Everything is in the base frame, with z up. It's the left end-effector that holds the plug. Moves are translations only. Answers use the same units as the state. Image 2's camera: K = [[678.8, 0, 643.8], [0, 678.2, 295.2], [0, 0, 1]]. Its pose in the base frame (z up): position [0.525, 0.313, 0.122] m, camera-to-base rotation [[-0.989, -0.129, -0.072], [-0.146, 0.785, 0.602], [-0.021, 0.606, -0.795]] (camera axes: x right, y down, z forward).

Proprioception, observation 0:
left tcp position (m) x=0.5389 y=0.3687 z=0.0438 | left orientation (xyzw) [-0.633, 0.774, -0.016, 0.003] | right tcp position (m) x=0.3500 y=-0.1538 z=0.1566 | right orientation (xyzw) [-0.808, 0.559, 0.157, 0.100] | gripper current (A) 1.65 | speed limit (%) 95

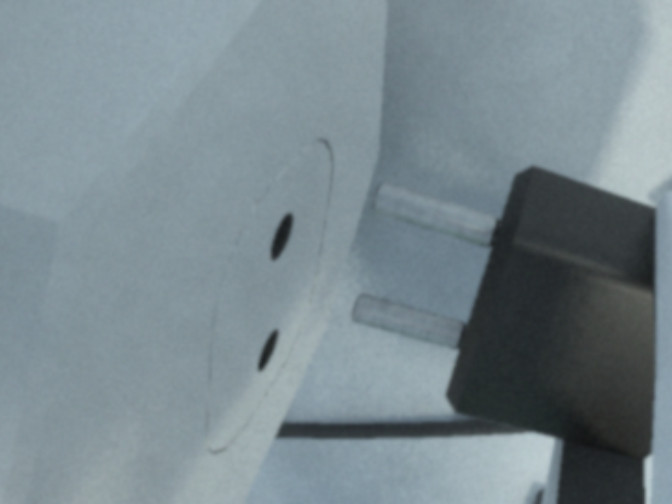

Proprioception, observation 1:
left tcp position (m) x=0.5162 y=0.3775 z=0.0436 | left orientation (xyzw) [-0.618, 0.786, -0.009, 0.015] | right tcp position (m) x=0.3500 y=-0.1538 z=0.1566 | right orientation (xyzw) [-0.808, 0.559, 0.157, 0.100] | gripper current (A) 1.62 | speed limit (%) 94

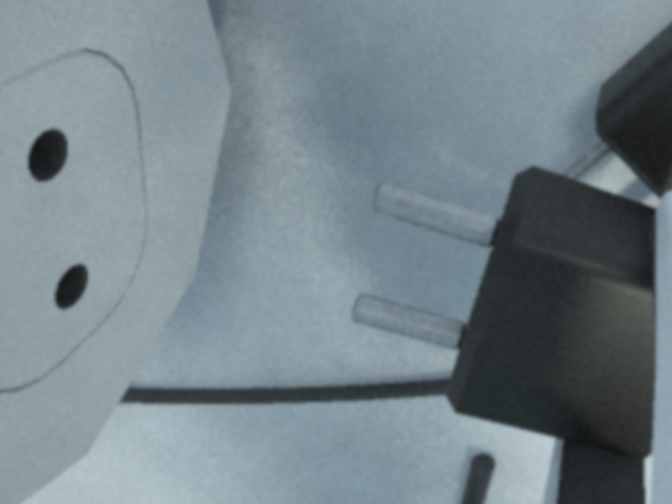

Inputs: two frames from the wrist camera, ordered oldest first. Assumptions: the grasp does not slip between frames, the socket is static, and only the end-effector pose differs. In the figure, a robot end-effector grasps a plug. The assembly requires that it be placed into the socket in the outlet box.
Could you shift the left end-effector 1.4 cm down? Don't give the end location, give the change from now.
x=0.0000 y=0.0000 z=-0.0140
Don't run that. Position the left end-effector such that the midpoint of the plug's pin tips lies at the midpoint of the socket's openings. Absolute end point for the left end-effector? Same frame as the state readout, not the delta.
x=0.5478 y=0.3733 z=0.0514
